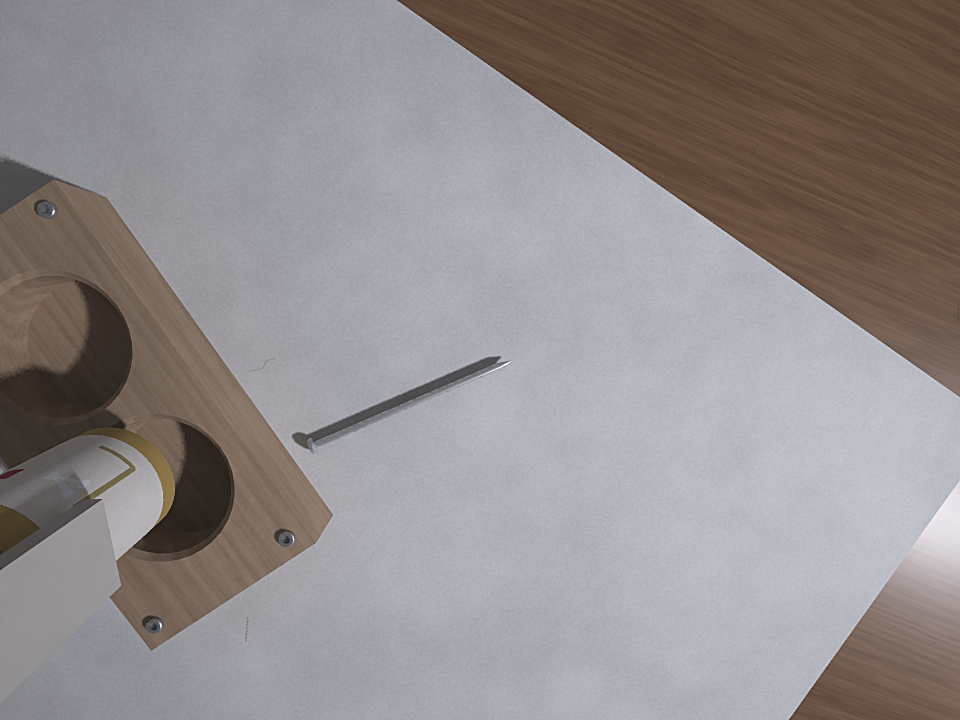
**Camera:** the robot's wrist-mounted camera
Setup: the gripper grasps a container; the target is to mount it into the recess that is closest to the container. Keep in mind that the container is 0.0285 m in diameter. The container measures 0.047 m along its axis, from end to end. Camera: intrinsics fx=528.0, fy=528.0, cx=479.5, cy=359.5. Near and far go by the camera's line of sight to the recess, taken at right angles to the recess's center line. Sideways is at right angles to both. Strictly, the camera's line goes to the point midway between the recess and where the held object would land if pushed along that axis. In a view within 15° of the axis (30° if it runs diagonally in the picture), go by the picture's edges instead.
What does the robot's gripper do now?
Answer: Tilt the container's rear end 6° up in the image and 6° toward the camera, pivoting on its leading end. Shift the container 7 mm down in the image. Then push it straight in.
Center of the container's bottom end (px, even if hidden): (122, 477)
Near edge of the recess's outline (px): (218, 455)
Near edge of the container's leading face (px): (162, 457)
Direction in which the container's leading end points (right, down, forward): [0.00, -0.23, 0.97]
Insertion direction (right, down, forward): [-0.04, -0.09, 1.00]
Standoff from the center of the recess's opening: 6 mm
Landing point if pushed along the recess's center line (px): (137, 470)
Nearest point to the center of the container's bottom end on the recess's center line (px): (143, 496)
